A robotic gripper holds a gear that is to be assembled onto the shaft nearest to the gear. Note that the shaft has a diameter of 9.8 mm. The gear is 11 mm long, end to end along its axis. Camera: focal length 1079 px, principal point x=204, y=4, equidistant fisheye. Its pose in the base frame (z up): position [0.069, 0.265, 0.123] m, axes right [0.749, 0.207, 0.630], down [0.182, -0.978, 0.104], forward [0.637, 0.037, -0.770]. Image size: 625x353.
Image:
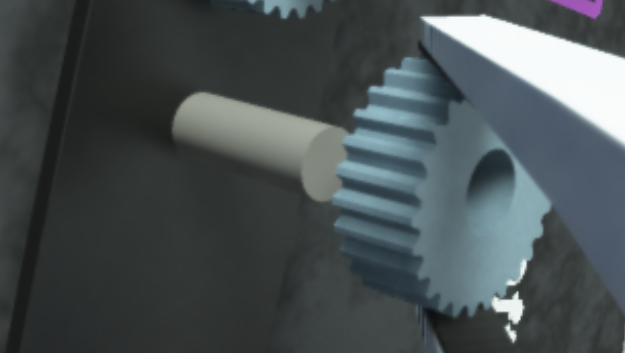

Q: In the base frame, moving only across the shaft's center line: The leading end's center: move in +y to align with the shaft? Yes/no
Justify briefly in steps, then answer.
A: Move down in the image ≈ 1.7 mm, along [-0.11, -0.99, 0.00]
Move away from the camera ≈ -2.2 mm, along [0.99, -0.11, 0.00]
y: 1.7 × -0.99 + -2.2 × -0.11 = -1.4 mm
Final answer: no
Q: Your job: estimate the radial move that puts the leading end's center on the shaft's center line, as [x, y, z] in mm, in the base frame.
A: [-2.4, -1.4, 0.0]
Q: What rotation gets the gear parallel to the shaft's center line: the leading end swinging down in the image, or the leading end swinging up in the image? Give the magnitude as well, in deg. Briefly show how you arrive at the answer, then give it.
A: Leading end at x=414, y=174
10 mm back along its center line: x=482, y=190
If it were straight, that would be at x=480, y=192
The difference has a component of 2.6 px up in the image
At about 8.67 px/mm, that's 2.6 / 8.67 = 0.3 mm
Its back end leans asin(0.3 / 10) = 2° that way, so its leading end points down in the image
Final answer: 2 deg up
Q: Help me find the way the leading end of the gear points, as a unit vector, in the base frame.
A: [-0.03, -0.03, -1.00]
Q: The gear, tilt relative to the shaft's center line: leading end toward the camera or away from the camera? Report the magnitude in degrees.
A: 2 deg toward
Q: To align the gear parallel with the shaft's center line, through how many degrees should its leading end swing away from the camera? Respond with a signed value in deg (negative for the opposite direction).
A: 2
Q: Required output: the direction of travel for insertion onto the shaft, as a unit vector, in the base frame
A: [0.00, 0.00, -1.00]
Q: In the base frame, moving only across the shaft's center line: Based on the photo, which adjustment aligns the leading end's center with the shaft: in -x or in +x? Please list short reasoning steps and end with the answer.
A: Move down in the image ≈ 1.7 mm, along [-0.11, -0.99, 0.00]
Move away from the camera ≈ -2.2 mm, along [0.99, -0.11, 0.00]
x: 1.7 × -0.11 + -2.2 × 0.99 = -2.4 mm
Final answer: -x
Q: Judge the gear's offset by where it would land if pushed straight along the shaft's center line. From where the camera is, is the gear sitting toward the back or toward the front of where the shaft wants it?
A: back
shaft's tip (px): x=329, y=164
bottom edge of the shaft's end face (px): x=318, y=201
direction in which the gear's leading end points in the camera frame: [-0.66, -0.08, 0.75]
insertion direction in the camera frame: [-0.63, -0.10, 0.77]
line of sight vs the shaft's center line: 48 deg
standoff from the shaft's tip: 11.9 mm
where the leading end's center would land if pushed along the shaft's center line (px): x=344, y=155
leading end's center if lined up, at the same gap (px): x=399, y=184
